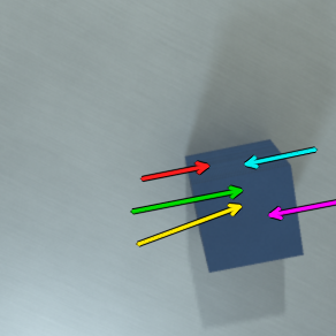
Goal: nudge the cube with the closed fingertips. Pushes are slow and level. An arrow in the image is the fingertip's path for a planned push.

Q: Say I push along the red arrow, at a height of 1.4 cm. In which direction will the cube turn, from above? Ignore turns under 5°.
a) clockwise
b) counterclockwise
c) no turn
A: a
